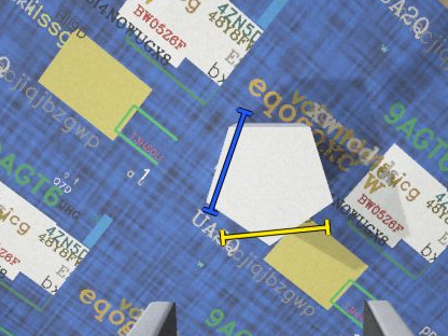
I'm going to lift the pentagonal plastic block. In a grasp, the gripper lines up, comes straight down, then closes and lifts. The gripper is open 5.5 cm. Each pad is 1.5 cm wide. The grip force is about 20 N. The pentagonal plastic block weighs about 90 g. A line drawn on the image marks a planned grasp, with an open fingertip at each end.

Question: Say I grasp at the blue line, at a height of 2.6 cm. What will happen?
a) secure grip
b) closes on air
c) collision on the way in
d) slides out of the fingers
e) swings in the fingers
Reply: a
